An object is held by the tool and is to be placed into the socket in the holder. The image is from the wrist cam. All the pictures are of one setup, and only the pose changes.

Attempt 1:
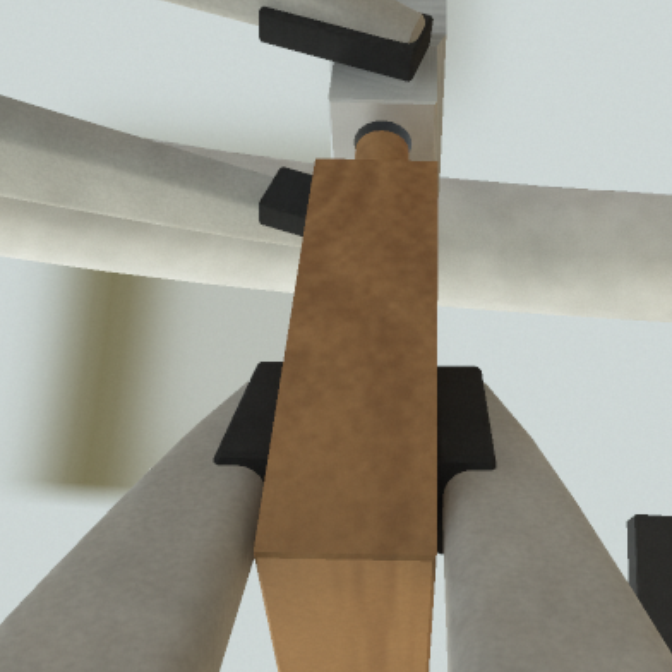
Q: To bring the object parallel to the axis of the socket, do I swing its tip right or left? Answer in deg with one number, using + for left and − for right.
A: 0
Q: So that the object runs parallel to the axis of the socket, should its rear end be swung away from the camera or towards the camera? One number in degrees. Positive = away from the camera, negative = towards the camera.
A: 0
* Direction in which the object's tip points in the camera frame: [0.00, -0.65, 0.76]

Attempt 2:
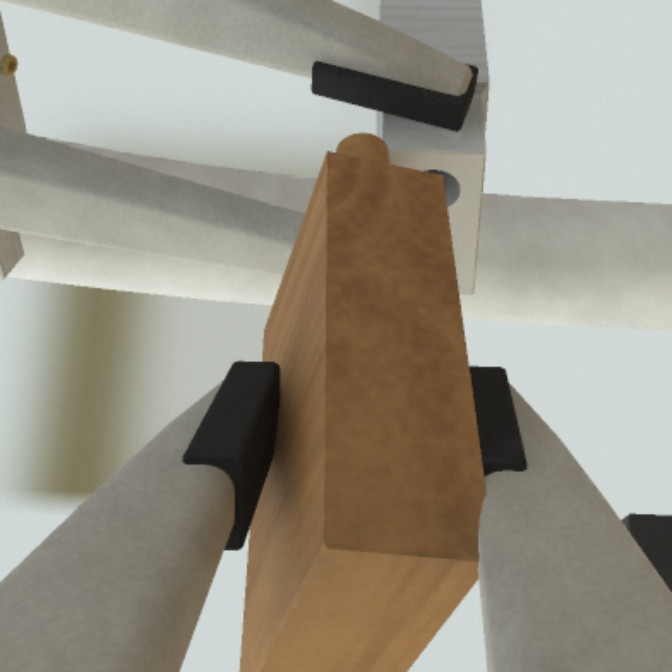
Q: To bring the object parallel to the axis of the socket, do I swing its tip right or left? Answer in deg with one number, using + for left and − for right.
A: -4
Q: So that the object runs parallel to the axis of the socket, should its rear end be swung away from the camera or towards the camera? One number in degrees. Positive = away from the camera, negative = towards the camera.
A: 0
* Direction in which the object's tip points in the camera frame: [-0.08, -0.65, 0.76]

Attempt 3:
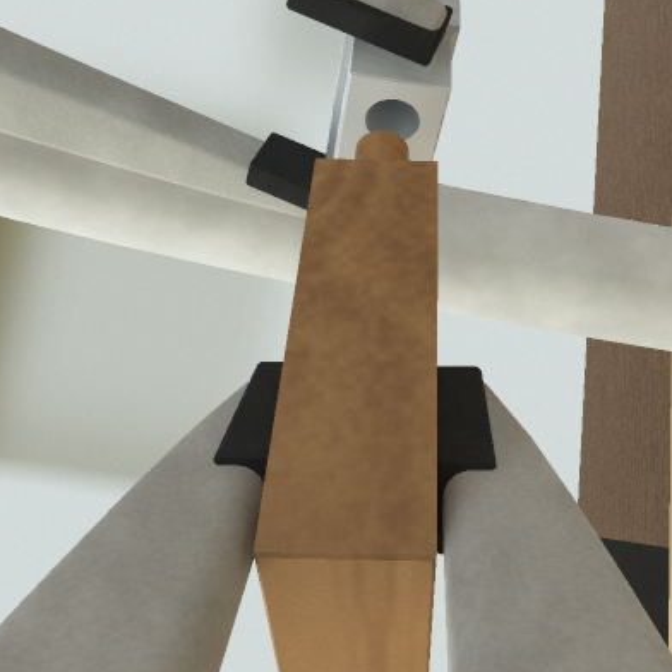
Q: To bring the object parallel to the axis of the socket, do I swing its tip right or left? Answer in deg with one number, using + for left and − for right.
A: 0
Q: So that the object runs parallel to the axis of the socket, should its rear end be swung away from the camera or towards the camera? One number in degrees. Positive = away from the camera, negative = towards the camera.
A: 0
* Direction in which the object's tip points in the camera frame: [0.00, -0.65, 0.76]

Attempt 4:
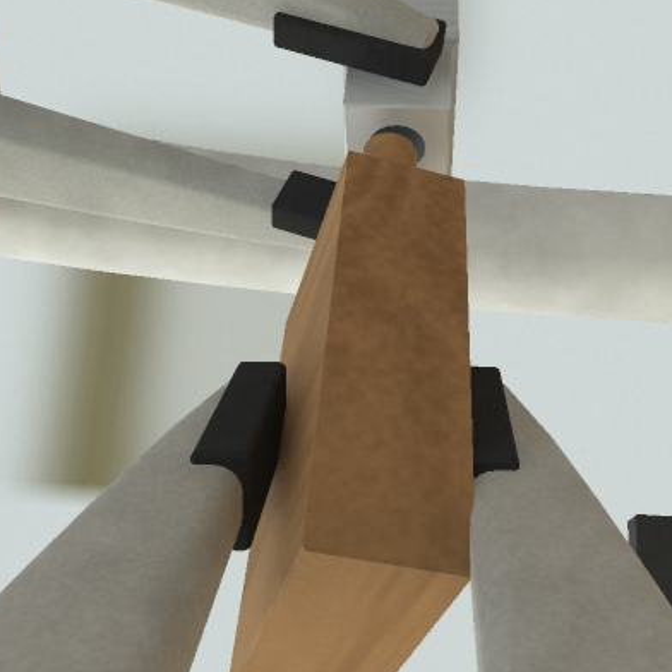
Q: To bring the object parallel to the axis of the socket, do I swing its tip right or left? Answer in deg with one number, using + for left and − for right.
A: 0
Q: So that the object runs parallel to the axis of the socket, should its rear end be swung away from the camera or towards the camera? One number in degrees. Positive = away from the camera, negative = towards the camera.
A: 0
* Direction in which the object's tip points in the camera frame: [0.00, -0.65, 0.76]
